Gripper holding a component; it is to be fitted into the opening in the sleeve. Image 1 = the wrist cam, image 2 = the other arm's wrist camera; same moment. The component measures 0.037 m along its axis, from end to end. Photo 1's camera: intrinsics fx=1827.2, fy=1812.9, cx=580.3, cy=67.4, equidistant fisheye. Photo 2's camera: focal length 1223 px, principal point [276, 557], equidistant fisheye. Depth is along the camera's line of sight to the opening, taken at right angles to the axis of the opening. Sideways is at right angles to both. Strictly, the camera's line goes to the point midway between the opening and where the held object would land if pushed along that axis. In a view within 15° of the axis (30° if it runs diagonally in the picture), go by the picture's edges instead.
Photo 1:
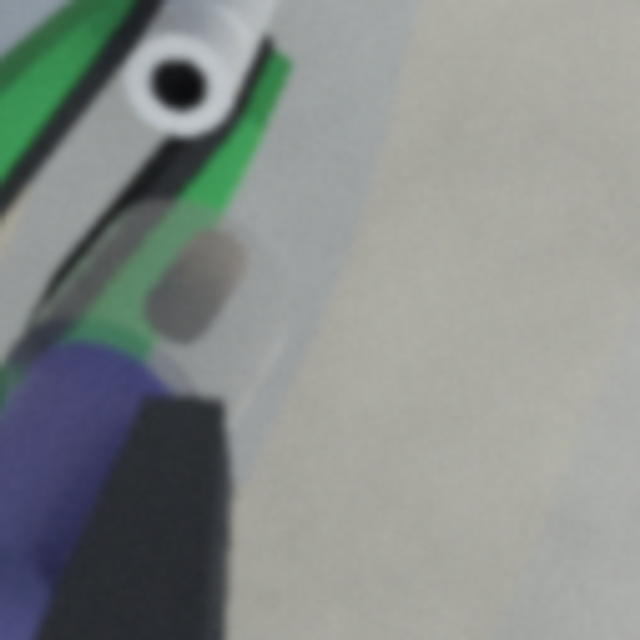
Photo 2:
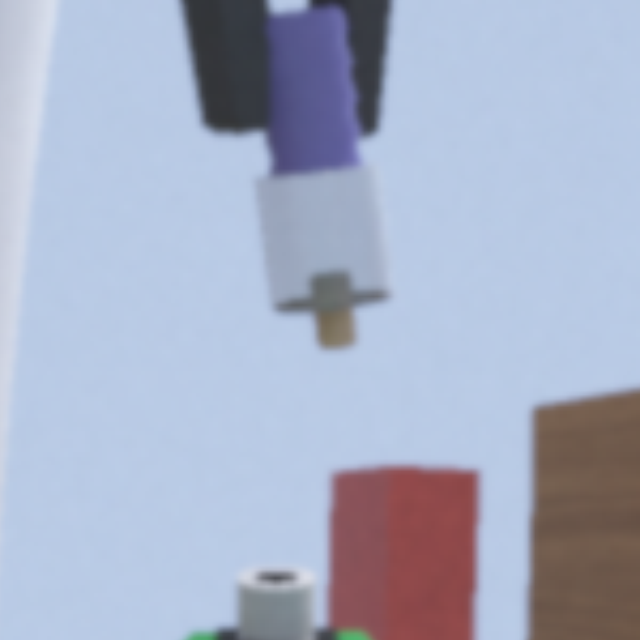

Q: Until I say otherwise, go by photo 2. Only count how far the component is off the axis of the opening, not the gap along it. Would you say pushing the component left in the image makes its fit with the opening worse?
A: No
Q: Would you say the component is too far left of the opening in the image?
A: No
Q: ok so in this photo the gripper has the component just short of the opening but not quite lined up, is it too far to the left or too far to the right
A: too far to the right
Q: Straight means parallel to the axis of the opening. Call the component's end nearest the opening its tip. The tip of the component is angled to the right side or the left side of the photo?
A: It is angled to the right side.
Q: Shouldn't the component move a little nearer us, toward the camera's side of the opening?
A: Yes
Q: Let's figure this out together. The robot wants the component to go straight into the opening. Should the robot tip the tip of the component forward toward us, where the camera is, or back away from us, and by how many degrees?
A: Forward toward us, 5 degrees.
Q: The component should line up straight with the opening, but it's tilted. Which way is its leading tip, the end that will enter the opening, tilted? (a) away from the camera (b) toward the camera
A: a
